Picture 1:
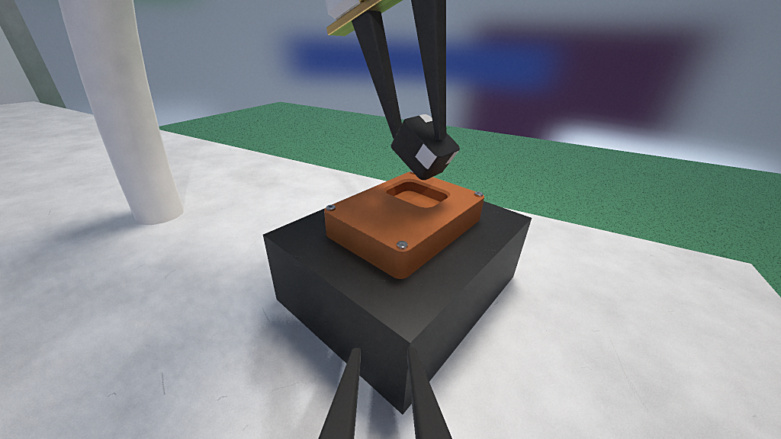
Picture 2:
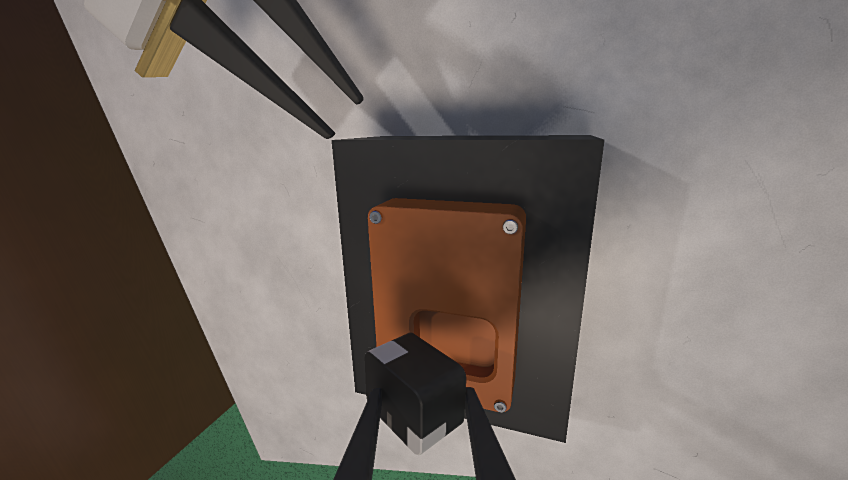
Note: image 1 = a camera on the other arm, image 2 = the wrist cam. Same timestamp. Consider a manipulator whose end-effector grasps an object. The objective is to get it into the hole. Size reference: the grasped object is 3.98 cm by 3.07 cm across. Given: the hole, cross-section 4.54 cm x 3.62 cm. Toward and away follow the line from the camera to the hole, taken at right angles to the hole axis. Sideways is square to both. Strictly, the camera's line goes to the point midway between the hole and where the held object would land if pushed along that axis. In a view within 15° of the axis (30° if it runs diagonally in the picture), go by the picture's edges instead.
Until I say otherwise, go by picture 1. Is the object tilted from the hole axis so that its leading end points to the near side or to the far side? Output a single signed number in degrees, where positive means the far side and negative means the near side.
19
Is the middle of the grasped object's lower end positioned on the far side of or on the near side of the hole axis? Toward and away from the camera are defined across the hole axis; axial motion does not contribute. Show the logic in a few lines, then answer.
Picture 1: leading end at [417, 158], hole at [416, 191]
Picture 2: leading end at [434, 375], hole at [452, 346]
Let g be the gap along the axis, d the offset away from picture 1's camera, and s the offset to the right in picture 1
s ≈ -2.1 mm
In picture 1 it looks 25.9 mm out along the axis: 0.9 g + 0.43 d = 25.9
In picture 2 it looks -1.7 mm across the axis (right is positive): 0.82 d - 0.57 s = -1.7
Solving: g = 30.5 mm, d = -3.5 mm
So: Near side
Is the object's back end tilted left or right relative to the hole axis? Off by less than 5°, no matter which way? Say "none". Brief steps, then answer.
Leading end at [417, 158]
20 mm back along its center line: [429, 139]
If it were straight, that would be at [419, 132]
The difference has a component of 10.6 px right
At about 1.36 px/mm, that's 10.6 / 1.36 = 7.8 mm
Its back end leans asin(7.8 / 20) = 23° that way, so its leading end points left
So: Right
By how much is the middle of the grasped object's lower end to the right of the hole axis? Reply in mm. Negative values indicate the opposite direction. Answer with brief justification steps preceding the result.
Leading end at [417, 158], hole at [416, 191]
Gap along the axis ≈ 30.2 mm
Pushed straight in, it lands at [414, 193]
Its miss has a component of 2.6 px left
Scale that way ≈ 1.2 px/mm
Offset = 2.6 / 1.2 = 2.2 mm
So: -2.2
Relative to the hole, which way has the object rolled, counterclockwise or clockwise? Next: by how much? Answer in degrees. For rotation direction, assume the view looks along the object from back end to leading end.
Clockwise, 1°
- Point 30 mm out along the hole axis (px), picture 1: [419, 157]
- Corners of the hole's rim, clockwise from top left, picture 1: [382, 190], [408, 178], [451, 193], [426, 208]
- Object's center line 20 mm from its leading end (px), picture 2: [399, 395]
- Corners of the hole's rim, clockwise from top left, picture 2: [411, 310], [495, 323], [492, 382], [413, 366]
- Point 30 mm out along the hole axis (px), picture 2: [435, 382]
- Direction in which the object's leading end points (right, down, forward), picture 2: [0.75, -0.19, 0.64]
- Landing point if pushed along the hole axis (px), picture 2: [451, 339]
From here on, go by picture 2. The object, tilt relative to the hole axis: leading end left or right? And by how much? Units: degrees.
Right, 28°
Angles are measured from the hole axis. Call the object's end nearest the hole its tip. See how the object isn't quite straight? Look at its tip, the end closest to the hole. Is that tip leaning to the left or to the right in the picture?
Right
